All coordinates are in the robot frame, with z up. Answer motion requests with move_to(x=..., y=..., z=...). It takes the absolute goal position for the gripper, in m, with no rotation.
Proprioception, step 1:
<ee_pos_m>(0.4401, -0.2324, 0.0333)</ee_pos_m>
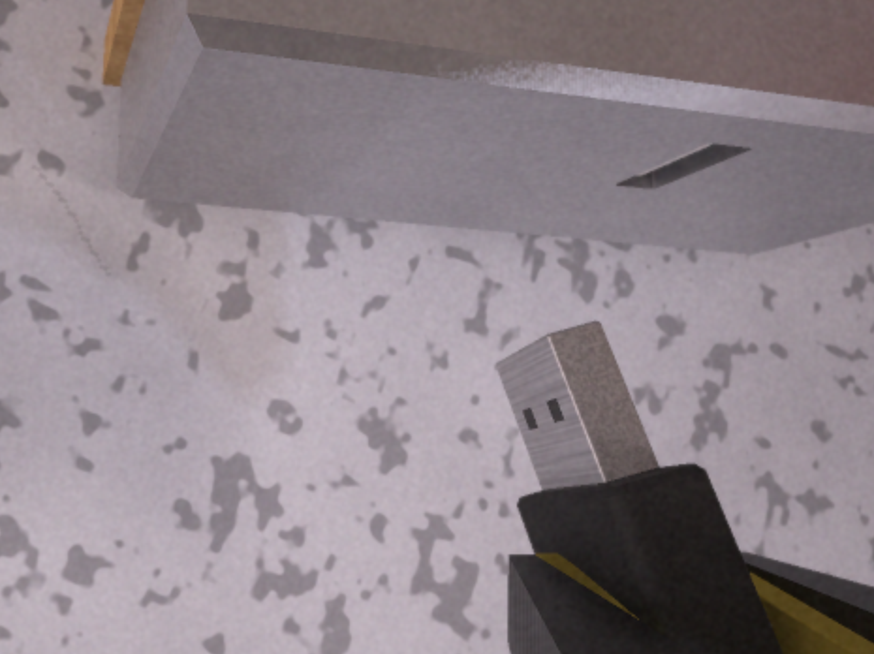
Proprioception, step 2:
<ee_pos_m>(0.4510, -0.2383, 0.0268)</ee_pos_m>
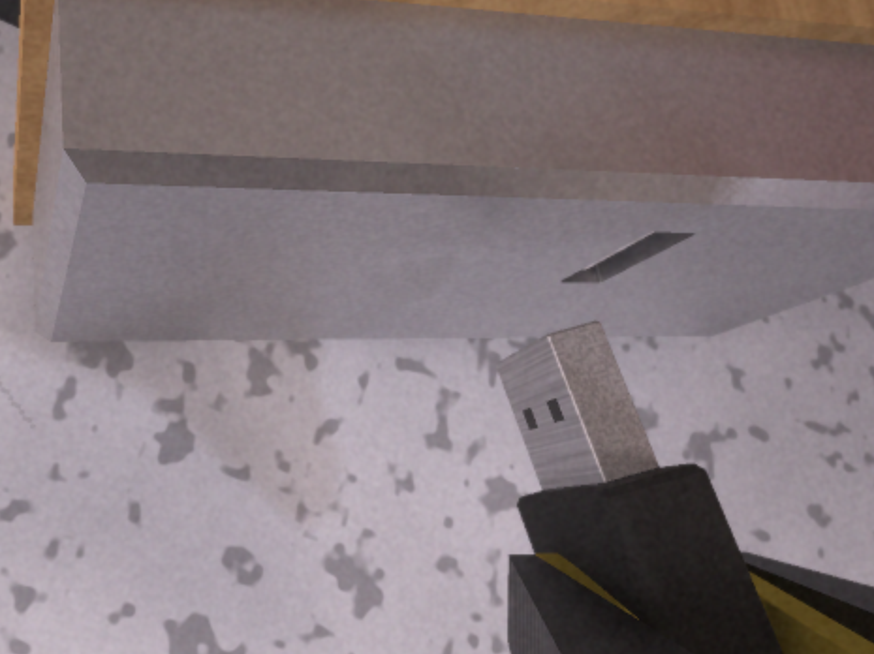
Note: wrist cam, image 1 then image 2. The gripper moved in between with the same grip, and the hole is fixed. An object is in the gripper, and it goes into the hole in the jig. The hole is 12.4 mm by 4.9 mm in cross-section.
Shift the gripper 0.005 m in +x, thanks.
move_to(x=0.4560, y=-0.2383, z=0.0268)

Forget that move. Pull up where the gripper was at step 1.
(0.4401, -0.2324, 0.0333)

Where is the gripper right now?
(0.4510, -0.2383, 0.0268)
